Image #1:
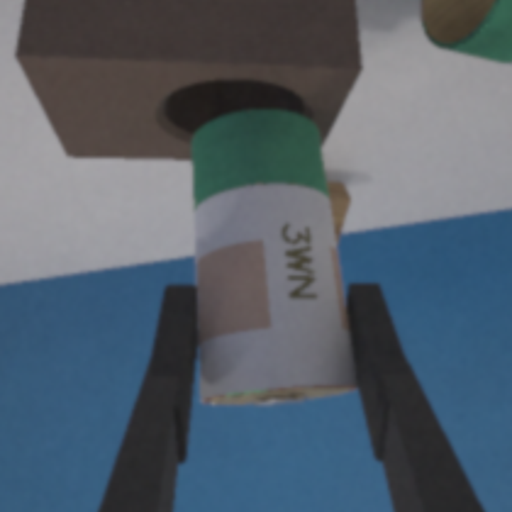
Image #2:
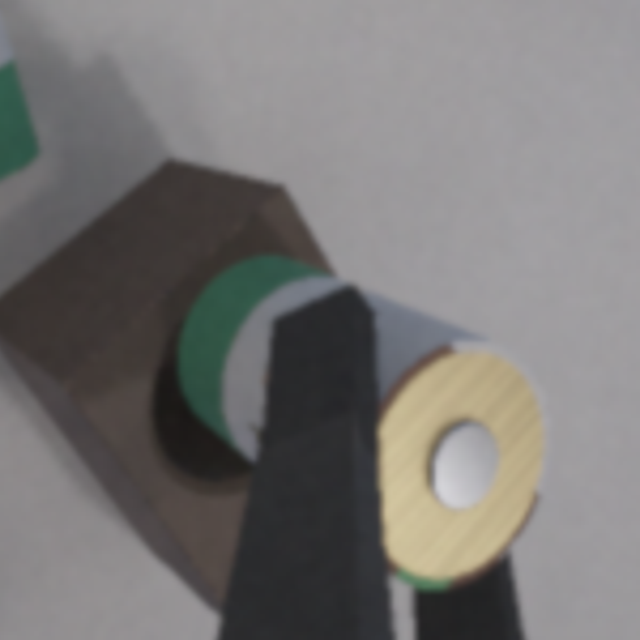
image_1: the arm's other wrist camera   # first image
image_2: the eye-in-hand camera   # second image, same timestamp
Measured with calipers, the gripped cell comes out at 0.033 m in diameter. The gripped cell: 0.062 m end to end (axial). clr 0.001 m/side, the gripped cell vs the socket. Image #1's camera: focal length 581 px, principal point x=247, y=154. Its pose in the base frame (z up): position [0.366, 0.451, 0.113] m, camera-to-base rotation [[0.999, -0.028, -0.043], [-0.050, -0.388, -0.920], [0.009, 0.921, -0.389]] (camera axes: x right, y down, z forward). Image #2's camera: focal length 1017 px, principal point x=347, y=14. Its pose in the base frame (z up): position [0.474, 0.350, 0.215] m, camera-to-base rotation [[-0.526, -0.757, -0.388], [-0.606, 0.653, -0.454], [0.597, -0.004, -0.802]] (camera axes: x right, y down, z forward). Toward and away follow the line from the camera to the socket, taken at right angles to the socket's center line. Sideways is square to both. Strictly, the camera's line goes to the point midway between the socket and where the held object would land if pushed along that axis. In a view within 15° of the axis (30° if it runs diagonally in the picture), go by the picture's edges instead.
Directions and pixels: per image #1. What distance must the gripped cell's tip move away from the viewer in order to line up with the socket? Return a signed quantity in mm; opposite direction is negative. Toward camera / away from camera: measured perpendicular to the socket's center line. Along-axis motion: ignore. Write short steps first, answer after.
Image #1: tip at x=255, y=141, socket at x=234, y=118
Image #2: tip at x=260, y=344, socket at x=241, y=388
Let g be the gap along the axis, d the offset away from image #1's camera, and s the offset to the right in image #1
s ≈ 5.3 mm
In image #1 it looks 5.9 mm out along the axis: 0.9 g + 0.44 d - 0.01 s = 5.9
In image #2 it looks -8.4 mm across the axis (down is positive): -0.96 d - 0.29 s = -8.4
Solving: g = 3.1 mm, d = 7.1 mm
So: -7.1
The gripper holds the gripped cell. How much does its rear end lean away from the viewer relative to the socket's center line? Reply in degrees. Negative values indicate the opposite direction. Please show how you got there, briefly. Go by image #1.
If it were straight, the gripped cell would be seen about 66° from end-on
It's seen about 62° from end-on
Its rear end leans 66 - 62 = 4° toward the viewer, so its tip points away from the viewer
So: -4
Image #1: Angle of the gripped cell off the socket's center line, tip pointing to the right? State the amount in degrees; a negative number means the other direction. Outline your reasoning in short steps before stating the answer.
Tip at x=255, y=141
50 mm back along its center line: x=274, y=342
If it were straight, that would be at x=258, y=345
The difference has a component of 15.1 px to the right
At about 4.52 px/mm, that's 15.1 / 4.52 = 3.3 mm
Its rear end leans asin(3.3 / 50) = 4° that way, so its tip points to the left
So: -4
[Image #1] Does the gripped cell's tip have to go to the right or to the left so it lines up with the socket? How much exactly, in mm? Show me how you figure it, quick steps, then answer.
Tip at x=255, y=141, socket at x=234, y=118
Gap along the axis ≈ 3.1 mm
Pushed straight in, it lands at x=255, y=130
Its miss has a component of 21.1 px to the right
Scale that way ≈ 3.94 px/mm
Offset = 21.1 / 3.94 = 5.4 mm
So: left, 5.4 mm
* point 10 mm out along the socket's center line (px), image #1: x=234, y=155
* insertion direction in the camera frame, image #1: [-0.01, -0.92, 0.39]
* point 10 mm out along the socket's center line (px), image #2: x=270, y=405
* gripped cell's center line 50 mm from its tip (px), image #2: x=414, y=435
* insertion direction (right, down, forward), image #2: [-0.60, 0.00, 0.80]
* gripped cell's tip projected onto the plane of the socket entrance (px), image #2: x=252, y=340
